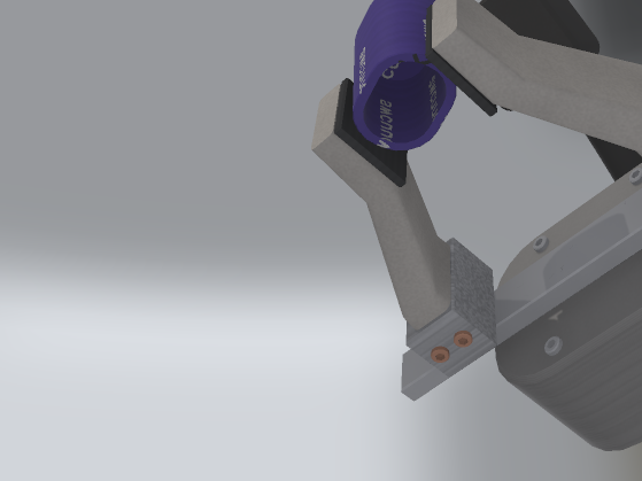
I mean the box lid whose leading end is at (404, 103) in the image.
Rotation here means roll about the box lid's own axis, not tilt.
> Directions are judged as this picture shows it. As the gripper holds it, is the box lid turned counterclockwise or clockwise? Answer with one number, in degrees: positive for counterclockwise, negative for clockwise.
20
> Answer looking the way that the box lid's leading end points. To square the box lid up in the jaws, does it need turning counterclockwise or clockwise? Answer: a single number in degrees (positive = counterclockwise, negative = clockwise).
20
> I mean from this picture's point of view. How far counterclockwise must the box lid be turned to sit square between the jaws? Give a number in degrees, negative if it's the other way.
-20
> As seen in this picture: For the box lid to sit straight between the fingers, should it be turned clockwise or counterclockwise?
Clockwise
